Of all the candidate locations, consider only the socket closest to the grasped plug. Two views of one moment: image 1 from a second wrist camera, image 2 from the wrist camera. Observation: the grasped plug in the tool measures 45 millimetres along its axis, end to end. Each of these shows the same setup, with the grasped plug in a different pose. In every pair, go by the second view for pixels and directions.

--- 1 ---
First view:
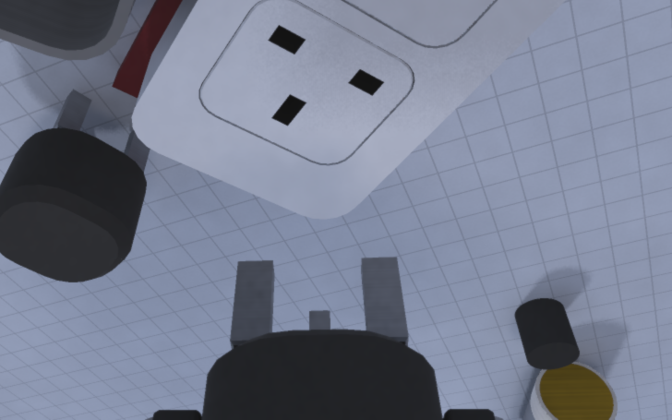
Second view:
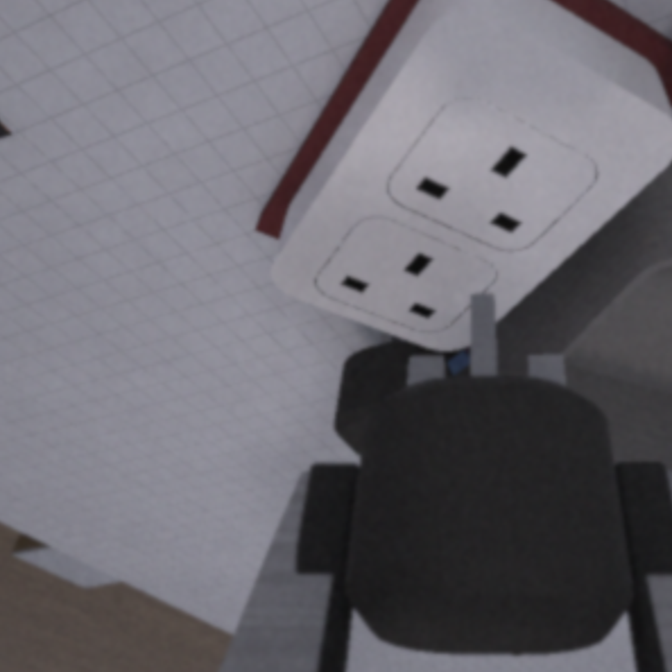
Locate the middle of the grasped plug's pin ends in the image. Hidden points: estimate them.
(484, 331)
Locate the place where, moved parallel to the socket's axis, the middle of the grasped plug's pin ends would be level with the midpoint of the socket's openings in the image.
(480, 149)

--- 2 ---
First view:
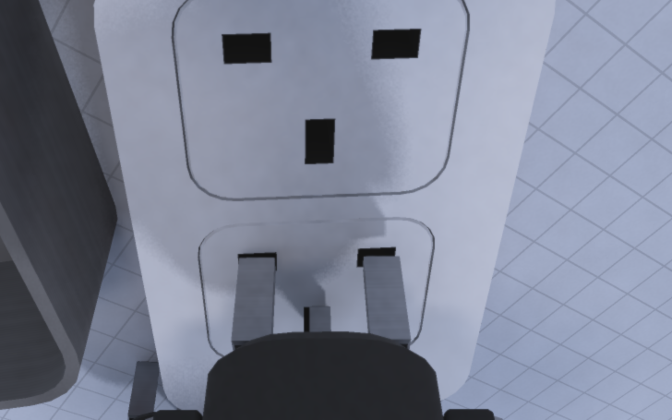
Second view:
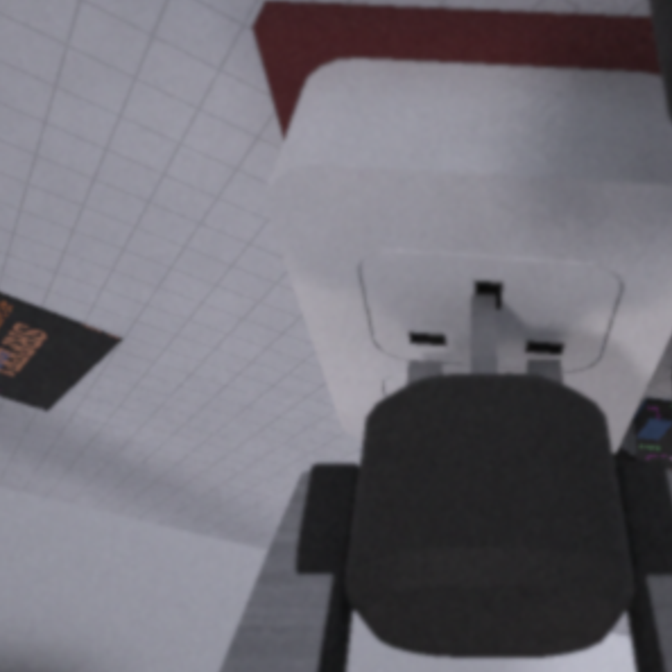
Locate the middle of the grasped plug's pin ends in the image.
(483, 334)
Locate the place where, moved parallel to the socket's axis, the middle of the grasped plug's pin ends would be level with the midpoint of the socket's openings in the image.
(484, 324)
